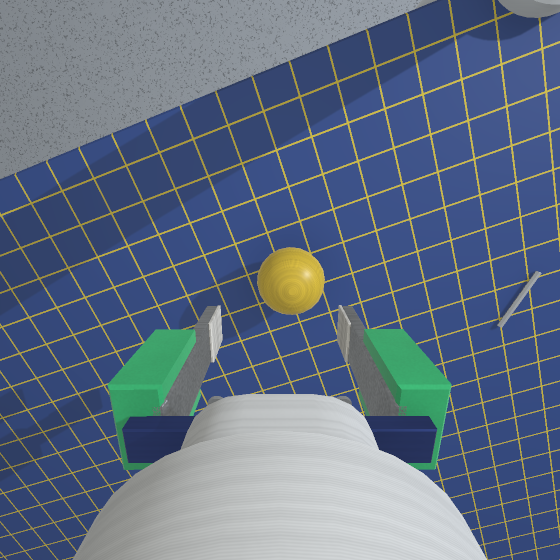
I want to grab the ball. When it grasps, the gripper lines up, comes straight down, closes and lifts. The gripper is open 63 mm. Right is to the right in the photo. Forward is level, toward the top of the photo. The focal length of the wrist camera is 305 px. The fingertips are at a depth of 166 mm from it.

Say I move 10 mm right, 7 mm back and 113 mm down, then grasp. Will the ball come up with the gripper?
Yes
